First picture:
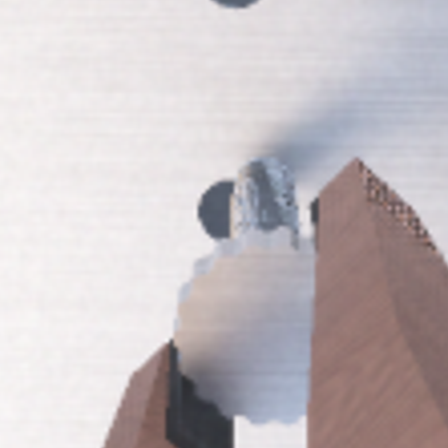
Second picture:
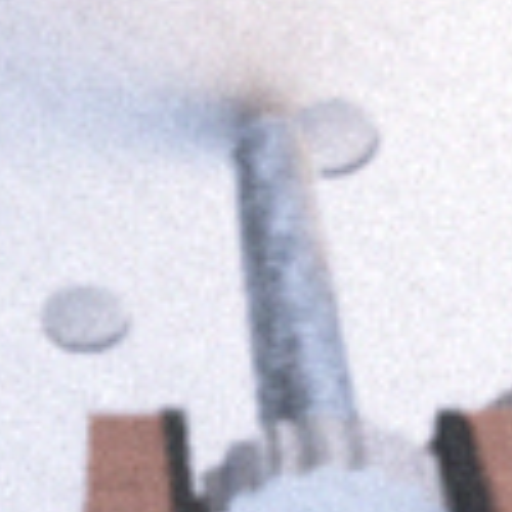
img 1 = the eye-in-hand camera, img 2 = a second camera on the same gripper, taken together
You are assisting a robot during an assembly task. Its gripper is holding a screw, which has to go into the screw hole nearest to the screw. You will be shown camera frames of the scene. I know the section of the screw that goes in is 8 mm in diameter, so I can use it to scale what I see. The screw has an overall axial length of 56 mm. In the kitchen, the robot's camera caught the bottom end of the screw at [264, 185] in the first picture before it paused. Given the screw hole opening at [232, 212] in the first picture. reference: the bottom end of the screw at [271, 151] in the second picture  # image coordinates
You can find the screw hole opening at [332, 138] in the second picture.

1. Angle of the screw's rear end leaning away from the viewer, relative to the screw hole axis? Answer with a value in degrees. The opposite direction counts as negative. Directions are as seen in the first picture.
-0.5
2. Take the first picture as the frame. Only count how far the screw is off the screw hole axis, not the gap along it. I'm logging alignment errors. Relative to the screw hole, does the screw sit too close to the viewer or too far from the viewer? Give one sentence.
It sits too close to the viewer.
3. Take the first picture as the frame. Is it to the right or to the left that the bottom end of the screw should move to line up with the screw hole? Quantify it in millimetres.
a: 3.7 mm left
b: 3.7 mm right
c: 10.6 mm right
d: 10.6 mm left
a
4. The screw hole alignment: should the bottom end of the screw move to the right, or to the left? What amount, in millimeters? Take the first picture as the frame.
Left, 3.7 mm
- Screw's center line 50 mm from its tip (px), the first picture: [270, 317]
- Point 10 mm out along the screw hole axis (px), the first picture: [229, 235]
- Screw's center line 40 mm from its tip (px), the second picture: [308, 428]
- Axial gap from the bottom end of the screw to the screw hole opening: 2.2 mm
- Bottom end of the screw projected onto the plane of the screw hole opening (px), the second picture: [269, 138]
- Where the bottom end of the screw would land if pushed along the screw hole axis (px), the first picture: [264, 180]
